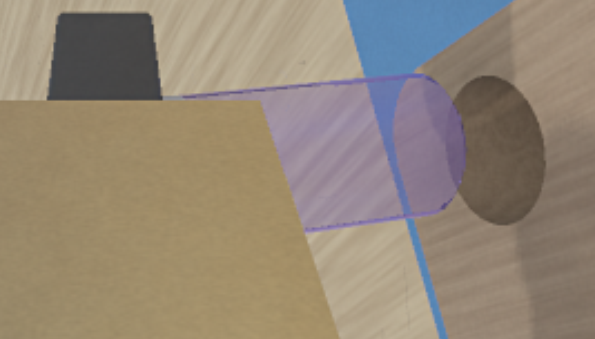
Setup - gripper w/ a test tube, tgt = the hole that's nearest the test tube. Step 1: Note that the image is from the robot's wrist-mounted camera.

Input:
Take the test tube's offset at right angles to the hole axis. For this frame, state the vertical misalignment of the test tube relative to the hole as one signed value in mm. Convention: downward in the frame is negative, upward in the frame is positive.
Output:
+2.2 mm
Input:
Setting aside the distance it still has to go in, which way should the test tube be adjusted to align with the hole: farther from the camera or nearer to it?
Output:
Nearer
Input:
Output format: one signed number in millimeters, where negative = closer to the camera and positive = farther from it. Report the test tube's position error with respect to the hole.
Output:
4.1
